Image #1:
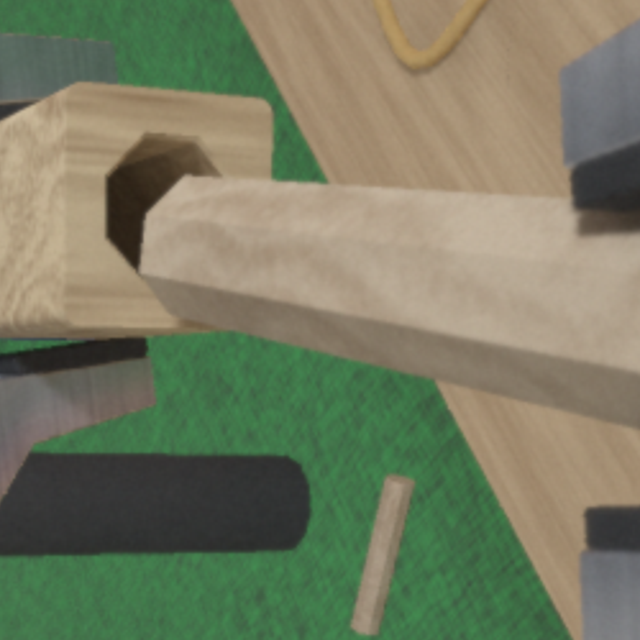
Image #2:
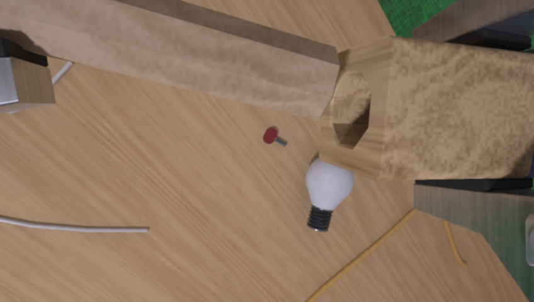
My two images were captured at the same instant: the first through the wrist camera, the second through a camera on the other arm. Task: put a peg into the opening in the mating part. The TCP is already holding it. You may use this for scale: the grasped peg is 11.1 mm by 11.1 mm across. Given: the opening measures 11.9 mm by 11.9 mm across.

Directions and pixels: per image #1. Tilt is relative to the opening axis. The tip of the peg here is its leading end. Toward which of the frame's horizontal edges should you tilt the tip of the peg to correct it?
Toward the bottom edge

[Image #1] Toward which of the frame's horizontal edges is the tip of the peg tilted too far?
Toward the top edge

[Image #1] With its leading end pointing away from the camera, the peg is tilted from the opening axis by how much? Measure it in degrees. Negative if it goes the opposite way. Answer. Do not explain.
-1

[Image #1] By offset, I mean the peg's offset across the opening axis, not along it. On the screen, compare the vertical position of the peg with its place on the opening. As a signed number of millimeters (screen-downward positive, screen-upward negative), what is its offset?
+3.5 mm

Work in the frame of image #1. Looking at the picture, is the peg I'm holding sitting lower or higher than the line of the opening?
lower

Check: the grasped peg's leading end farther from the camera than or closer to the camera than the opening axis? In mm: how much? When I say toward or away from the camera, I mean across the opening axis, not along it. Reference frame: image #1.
1.1 mm closer
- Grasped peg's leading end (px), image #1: (198, 247)
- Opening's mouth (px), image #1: (171, 209)
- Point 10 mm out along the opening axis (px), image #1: (237, 193)
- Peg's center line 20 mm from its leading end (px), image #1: (367, 272)
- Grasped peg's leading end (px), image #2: (322, 85)
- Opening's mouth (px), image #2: (347, 109)
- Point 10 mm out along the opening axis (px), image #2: (290, 106)
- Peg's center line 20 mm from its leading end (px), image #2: (196, 51)
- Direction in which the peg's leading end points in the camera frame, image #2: [0.95, 0.20, 0.22]
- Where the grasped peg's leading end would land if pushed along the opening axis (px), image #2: (350, 87)
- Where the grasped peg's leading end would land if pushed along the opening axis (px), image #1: (167, 253)
